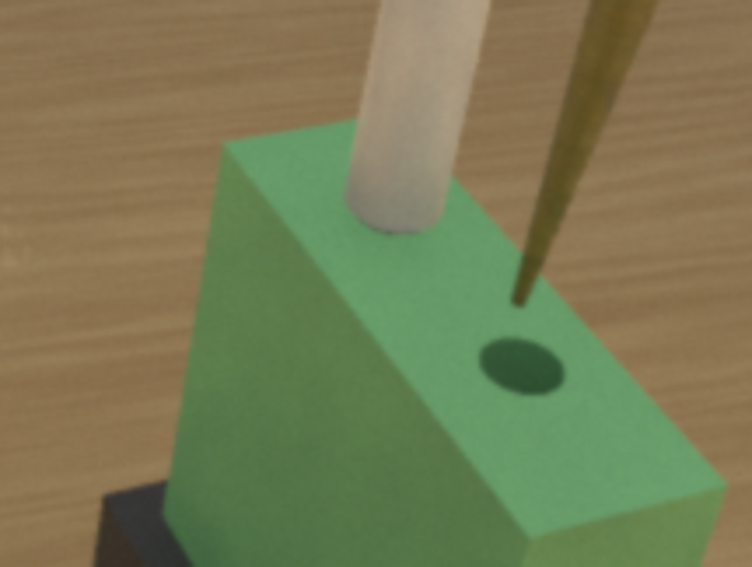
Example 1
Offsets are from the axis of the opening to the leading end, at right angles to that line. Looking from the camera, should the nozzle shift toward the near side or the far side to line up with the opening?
Near side
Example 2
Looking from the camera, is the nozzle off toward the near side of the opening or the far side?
Far side
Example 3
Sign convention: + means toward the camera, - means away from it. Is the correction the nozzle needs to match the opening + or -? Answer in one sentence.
The correction is +.
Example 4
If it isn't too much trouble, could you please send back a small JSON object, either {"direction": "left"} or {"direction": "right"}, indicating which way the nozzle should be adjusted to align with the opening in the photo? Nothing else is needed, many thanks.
{"direction": "right"}
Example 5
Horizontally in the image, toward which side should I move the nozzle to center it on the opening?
The right.
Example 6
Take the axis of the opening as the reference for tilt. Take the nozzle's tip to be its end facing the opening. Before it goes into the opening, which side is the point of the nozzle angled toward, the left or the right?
It's angled toward the left.
